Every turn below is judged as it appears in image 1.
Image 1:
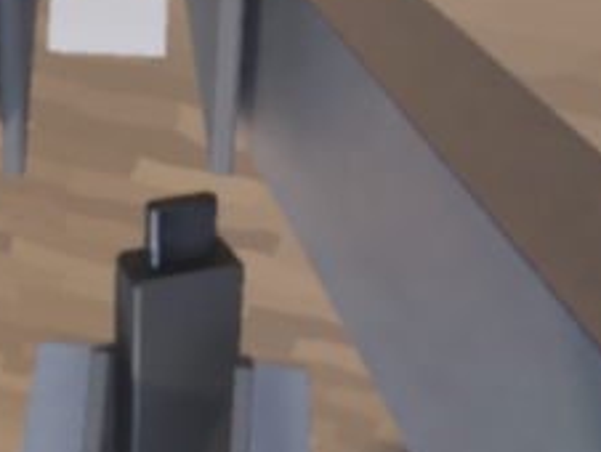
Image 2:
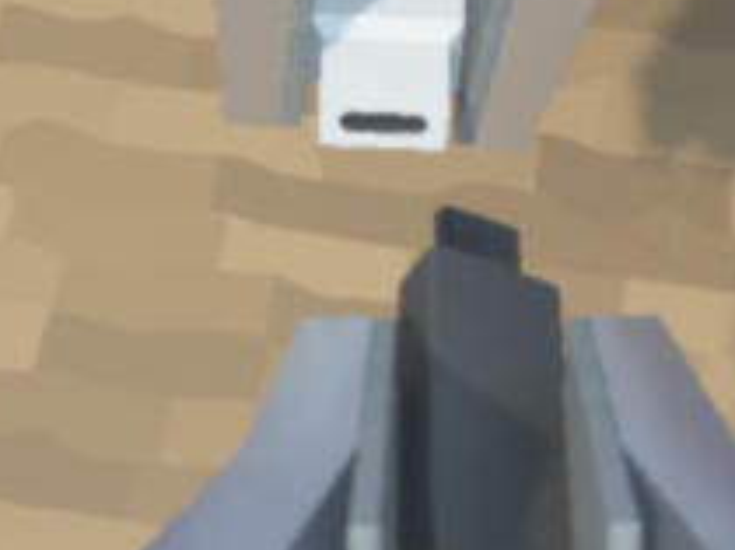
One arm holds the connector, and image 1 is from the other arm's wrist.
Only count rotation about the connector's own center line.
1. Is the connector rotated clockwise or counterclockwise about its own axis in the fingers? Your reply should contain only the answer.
Counterclockwise
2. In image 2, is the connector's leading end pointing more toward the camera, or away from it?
Away
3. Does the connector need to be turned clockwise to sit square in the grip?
Yes
